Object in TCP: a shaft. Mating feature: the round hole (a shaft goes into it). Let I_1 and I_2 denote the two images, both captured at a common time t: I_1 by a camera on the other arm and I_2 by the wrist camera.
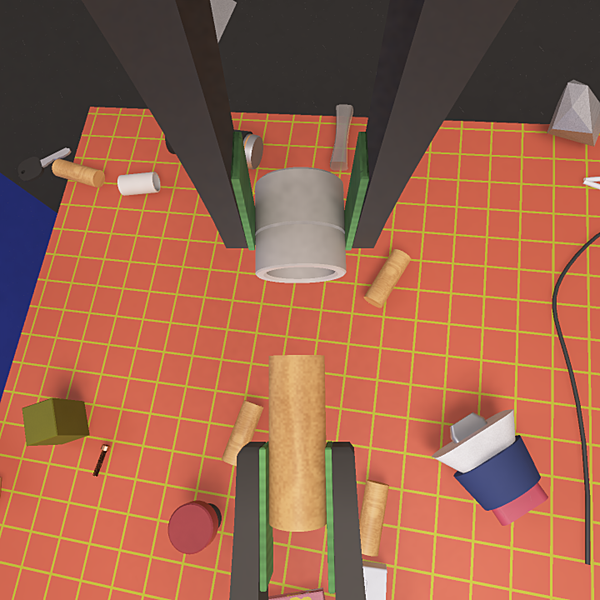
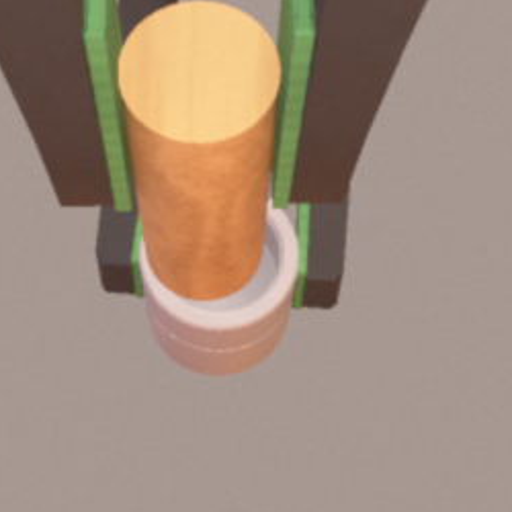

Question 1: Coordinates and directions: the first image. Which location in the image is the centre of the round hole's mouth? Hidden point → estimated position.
(300, 275)

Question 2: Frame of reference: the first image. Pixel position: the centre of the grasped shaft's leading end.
(296, 355)

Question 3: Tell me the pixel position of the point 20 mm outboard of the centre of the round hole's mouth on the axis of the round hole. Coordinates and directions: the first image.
(302, 350)

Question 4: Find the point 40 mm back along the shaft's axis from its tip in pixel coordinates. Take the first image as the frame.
(298, 508)

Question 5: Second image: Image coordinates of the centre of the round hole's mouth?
(219, 253)

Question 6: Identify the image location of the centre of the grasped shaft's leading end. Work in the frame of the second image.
(204, 245)

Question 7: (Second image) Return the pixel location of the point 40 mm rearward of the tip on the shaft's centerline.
(199, 87)

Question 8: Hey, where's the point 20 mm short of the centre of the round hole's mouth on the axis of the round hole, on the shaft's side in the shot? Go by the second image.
(220, 196)

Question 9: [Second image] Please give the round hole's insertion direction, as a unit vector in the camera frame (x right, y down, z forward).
[-0.01, 0.33, 0.94]

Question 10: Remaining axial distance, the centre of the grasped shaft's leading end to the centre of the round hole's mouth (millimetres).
21.1 mm

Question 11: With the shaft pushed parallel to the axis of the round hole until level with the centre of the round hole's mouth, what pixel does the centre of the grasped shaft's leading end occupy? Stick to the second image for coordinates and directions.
(204, 300)

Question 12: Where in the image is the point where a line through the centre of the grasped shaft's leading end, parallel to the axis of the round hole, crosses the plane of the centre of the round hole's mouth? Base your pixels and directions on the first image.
(295, 280)

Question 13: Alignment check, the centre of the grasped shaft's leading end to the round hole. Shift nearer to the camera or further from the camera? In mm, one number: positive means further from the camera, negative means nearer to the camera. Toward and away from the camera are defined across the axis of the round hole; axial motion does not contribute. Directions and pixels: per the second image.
7.6

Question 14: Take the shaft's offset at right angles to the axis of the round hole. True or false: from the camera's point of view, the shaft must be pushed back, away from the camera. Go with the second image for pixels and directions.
True

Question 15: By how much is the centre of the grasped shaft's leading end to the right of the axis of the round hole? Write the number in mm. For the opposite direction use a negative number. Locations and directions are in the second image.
-2.1

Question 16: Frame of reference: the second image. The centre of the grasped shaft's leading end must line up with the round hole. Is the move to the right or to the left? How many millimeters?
right, 2.1 mm

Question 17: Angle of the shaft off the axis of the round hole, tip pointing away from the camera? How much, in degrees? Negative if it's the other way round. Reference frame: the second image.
0

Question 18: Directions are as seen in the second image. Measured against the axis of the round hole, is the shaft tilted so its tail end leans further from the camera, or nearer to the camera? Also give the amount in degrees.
0°

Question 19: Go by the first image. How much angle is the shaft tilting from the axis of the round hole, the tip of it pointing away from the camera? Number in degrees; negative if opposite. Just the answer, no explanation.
0

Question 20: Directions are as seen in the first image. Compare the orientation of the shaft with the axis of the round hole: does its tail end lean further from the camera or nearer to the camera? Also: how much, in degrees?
0°
